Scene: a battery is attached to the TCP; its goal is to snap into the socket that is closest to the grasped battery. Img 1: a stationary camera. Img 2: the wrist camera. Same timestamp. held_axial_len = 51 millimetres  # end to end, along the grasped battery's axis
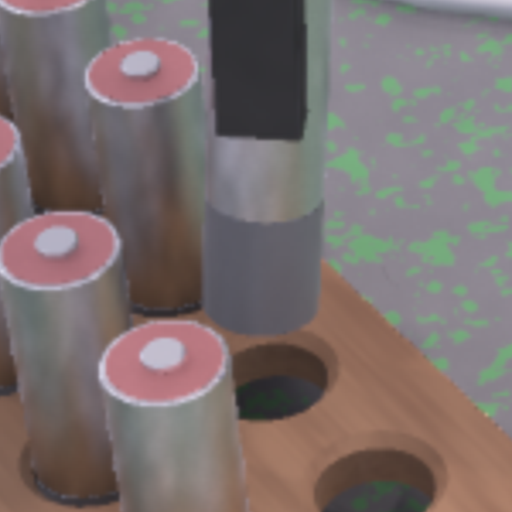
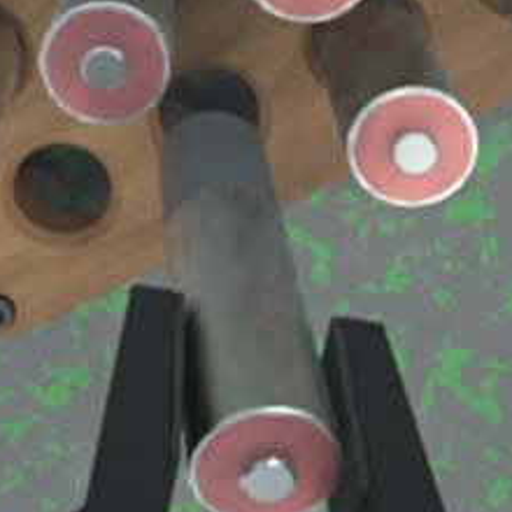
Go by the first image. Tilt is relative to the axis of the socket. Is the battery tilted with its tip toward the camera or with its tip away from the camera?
It's tilted 4° with its tip toward the camera.

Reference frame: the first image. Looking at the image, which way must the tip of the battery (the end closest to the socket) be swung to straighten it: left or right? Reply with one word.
right

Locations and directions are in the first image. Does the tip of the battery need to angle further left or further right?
Further right
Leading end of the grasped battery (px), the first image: (261, 305)
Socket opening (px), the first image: (268, 373)
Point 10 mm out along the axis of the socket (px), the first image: (261, 312)
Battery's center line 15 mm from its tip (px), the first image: (264, 203)
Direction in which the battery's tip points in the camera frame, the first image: [-0.11, 0.85, 0.51]
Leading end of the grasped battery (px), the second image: (210, 156)
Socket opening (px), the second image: (209, 119)
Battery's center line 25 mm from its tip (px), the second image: (233, 284)
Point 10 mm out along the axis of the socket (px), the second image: (211, 151)
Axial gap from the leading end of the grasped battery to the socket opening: 11 mm
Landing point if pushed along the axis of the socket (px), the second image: (209, 120)
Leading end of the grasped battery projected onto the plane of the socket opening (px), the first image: (269, 373)
